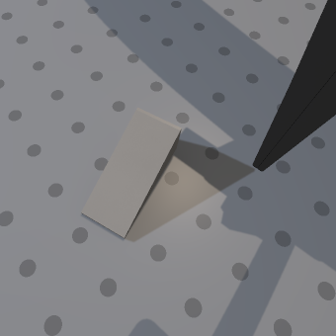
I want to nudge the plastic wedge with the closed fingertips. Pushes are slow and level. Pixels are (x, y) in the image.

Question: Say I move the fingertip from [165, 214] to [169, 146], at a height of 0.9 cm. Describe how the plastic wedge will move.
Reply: It slides, and turns counterclockwise by about 10° (seen from above).
